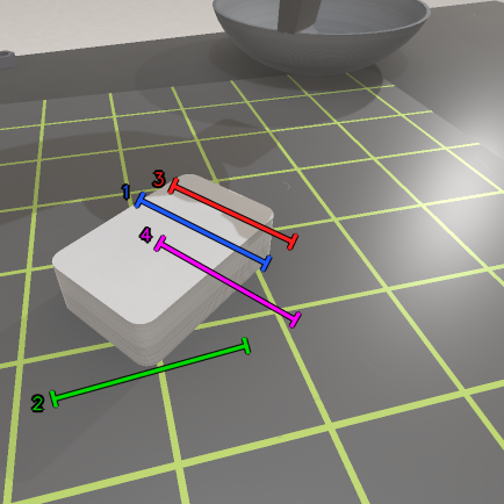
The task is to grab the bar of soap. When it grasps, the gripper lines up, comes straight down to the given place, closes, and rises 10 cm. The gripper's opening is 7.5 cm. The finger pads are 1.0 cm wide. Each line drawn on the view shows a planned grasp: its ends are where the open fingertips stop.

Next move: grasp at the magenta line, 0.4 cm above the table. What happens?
A finger hits the bar of soap on the way in.
